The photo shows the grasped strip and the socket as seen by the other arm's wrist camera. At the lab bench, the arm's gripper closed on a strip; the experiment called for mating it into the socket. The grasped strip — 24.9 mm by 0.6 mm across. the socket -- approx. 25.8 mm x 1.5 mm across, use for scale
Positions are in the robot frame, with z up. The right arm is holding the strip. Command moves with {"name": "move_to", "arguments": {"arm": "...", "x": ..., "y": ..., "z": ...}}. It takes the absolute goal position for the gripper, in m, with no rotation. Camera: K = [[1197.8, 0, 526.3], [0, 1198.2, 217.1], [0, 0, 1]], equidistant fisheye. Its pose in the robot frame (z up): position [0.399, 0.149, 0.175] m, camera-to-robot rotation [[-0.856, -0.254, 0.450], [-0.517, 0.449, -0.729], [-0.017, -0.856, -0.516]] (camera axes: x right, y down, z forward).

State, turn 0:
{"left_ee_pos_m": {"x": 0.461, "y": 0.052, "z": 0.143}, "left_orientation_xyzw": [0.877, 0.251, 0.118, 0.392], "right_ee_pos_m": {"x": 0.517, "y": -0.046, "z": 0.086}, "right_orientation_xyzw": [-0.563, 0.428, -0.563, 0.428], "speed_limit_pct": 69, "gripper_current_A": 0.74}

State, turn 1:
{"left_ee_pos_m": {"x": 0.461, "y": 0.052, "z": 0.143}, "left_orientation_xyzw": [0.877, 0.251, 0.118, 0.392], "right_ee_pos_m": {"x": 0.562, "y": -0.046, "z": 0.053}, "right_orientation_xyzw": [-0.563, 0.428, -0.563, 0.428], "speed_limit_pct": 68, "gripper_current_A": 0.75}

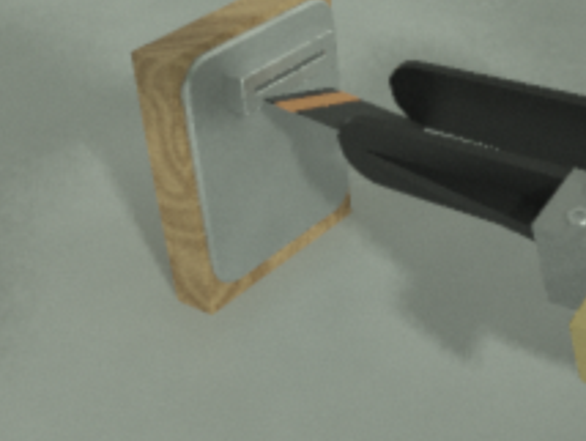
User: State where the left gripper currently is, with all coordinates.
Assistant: {"x": 0.461, "y": 0.052, "z": 0.143}
